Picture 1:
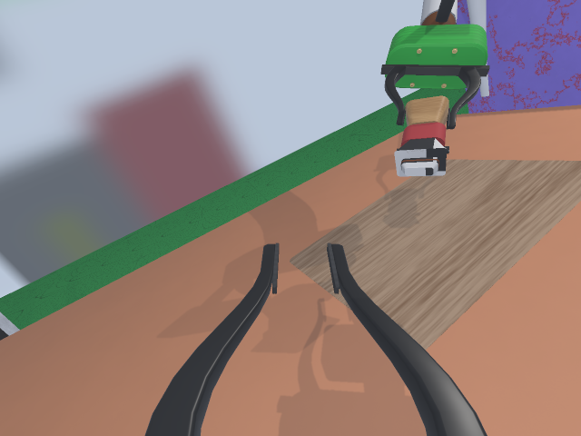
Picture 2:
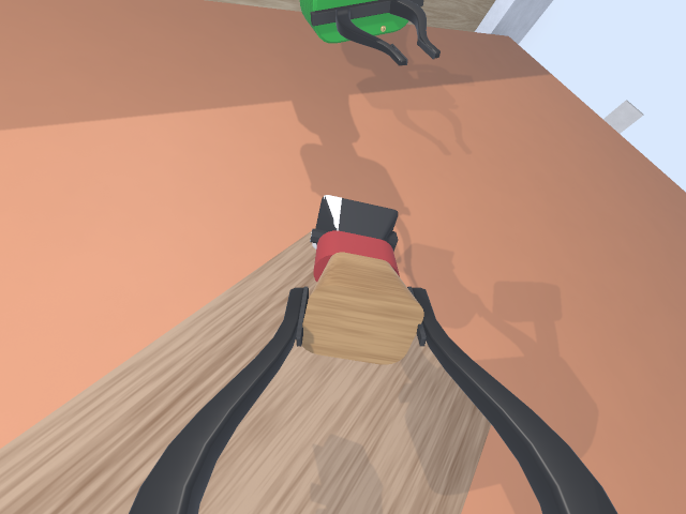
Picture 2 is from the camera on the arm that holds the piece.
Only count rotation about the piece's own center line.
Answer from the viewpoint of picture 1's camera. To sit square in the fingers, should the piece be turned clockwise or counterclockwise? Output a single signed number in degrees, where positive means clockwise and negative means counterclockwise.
13
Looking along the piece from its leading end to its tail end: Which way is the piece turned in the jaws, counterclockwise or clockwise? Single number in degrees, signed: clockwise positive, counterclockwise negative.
-13
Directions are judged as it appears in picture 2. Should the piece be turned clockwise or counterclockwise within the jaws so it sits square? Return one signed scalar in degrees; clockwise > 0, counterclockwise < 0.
-13
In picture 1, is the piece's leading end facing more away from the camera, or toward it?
toward
